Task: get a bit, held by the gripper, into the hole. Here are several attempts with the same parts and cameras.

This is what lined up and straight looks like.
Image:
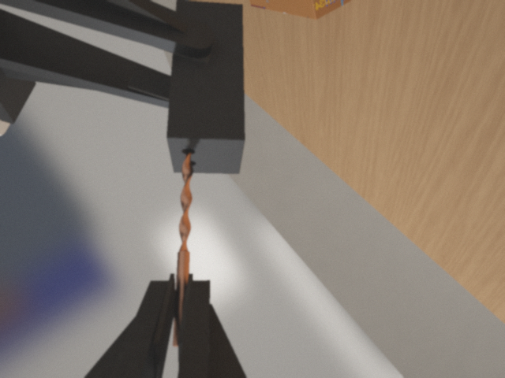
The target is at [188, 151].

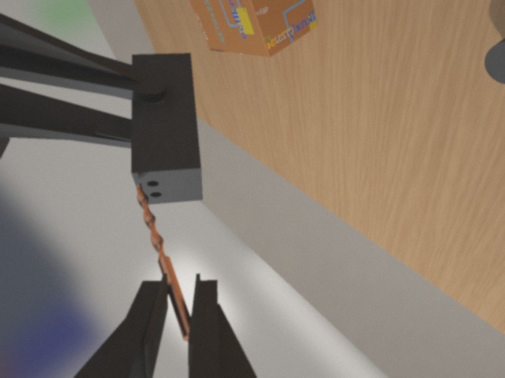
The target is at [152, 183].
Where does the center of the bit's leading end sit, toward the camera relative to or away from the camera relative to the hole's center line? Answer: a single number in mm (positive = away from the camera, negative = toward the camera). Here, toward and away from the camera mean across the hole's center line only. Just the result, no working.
-3
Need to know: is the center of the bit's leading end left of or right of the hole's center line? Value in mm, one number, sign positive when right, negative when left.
-4
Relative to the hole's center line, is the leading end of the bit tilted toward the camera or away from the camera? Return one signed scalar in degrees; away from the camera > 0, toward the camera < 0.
+17
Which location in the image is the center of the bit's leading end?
[139, 187]
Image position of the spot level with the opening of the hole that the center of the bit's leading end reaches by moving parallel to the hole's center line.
[139, 178]
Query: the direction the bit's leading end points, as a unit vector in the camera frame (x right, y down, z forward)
[-0.41, -0.68, 0.61]

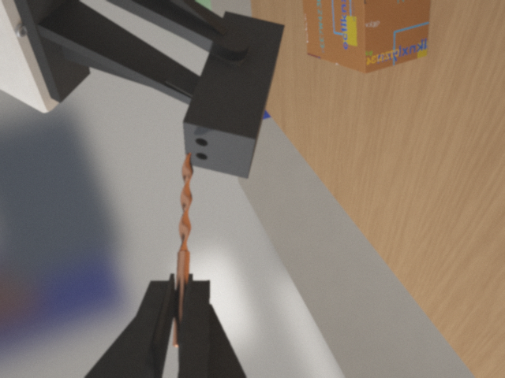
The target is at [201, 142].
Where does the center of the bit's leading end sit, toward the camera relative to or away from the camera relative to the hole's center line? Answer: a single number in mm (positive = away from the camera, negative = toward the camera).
-1
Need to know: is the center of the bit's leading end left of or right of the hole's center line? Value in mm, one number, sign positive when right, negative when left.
-2
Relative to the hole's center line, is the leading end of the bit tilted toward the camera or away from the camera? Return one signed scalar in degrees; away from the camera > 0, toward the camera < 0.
-3
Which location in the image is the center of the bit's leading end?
[188, 155]
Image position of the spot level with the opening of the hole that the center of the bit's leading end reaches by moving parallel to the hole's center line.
[194, 137]
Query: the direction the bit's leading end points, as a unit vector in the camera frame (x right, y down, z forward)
[-0.02, -0.92, 0.38]

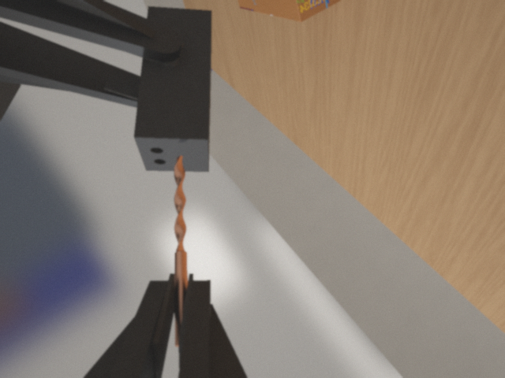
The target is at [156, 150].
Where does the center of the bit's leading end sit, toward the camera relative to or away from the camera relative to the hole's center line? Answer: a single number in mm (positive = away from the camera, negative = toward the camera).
-5
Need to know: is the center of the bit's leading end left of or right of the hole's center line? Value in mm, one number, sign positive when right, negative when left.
+7
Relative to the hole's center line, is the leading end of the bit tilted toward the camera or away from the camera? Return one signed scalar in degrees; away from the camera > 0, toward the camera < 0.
+3
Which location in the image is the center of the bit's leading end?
[179, 158]
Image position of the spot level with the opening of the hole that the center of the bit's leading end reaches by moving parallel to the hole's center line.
[180, 144]
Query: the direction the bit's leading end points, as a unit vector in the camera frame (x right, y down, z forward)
[-0.09, -0.90, 0.42]

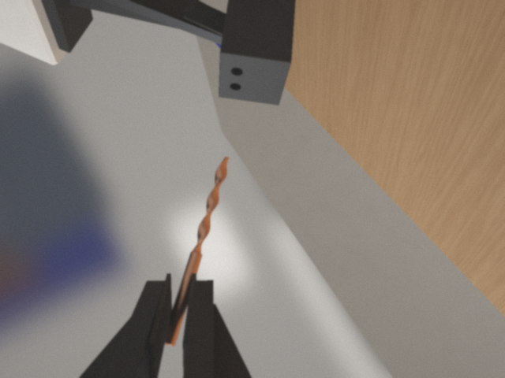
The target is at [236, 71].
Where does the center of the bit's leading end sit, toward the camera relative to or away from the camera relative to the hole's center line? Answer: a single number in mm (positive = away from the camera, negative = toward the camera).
+1
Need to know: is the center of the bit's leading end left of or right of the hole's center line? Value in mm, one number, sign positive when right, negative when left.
0
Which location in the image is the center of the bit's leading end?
[225, 158]
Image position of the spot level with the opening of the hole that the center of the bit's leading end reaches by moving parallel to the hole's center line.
[237, 74]
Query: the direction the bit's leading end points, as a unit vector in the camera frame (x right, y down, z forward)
[0.24, -0.90, 0.37]

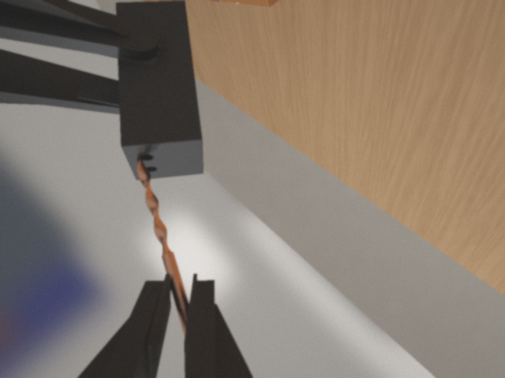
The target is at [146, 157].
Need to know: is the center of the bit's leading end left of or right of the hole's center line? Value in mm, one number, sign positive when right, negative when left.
-2
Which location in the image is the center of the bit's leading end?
[139, 159]
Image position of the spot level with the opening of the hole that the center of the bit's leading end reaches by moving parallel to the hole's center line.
[139, 158]
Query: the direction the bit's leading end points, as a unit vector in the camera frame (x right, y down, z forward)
[-0.35, -0.89, 0.31]

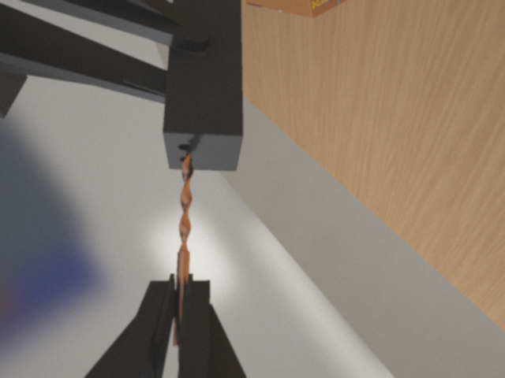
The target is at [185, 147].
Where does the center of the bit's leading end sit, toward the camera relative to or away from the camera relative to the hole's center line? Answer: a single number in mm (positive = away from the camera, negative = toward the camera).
+3
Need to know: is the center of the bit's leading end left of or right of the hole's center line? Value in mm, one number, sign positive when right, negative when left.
+1
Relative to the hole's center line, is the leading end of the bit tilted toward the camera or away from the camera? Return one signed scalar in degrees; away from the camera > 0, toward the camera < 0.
0
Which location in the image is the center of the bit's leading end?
[188, 155]
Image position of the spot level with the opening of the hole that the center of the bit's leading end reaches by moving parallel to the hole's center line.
[188, 152]
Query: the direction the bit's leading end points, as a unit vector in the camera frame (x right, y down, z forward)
[-0.02, -0.92, 0.38]

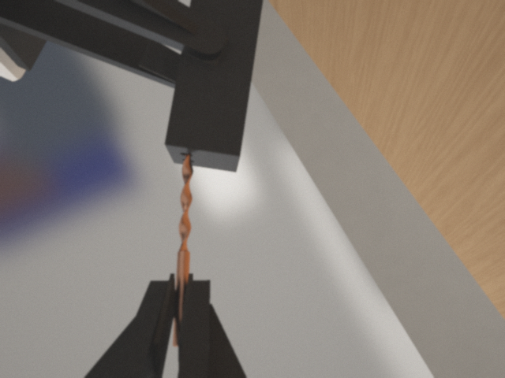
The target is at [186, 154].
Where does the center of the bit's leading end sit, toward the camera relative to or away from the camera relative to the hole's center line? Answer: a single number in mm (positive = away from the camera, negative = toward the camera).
-4
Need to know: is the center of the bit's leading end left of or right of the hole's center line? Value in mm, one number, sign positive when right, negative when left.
+1
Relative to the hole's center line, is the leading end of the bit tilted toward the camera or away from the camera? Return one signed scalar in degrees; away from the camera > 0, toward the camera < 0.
+14
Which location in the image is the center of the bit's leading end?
[188, 155]
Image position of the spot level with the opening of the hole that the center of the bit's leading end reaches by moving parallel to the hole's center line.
[188, 152]
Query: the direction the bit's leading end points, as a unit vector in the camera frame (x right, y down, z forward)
[-0.02, -0.92, 0.38]
